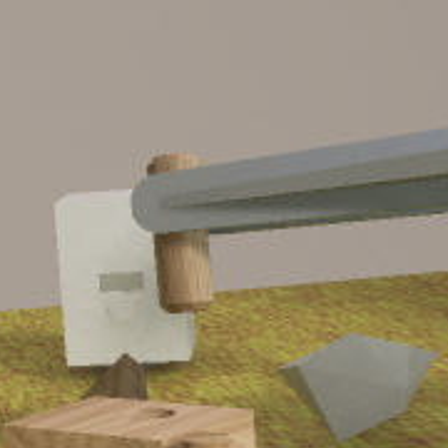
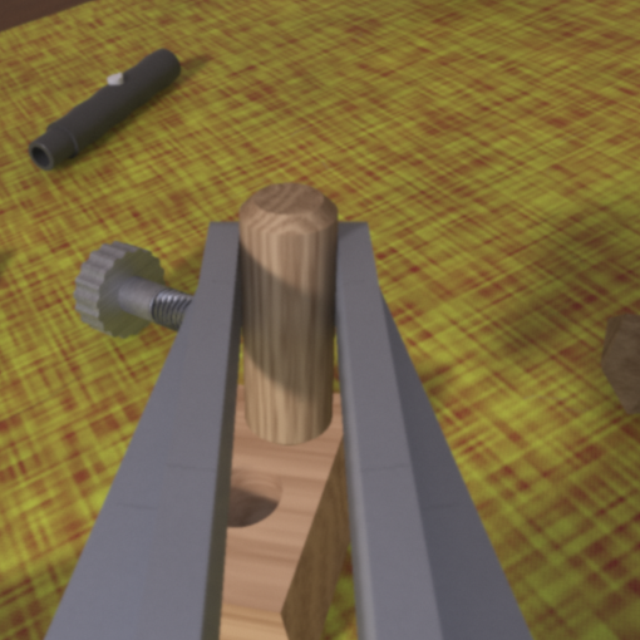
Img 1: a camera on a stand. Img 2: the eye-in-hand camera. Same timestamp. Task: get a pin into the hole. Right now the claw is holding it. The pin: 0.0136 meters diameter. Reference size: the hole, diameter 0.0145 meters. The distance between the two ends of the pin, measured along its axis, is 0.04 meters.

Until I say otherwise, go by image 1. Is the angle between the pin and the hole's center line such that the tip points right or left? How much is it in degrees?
right, 1°

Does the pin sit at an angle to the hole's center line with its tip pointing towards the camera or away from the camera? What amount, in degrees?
towards, 11°

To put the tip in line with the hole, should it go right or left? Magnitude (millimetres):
left, 12 mm

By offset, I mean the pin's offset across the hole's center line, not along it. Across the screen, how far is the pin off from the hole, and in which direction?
12 mm to the right

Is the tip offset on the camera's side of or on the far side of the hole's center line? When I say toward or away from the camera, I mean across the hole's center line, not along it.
far side
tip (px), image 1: [187, 311]
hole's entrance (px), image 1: [147, 414]
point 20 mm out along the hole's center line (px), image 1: [141, 335]
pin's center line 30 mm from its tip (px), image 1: [176, 193]
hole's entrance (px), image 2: [243, 495]
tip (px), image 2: [288, 424]
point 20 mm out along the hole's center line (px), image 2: [219, 414]
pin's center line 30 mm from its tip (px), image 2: [288, 259]
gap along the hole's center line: 24 mm
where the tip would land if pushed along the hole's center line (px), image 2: [312, 523]
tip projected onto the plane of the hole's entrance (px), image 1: [194, 404]
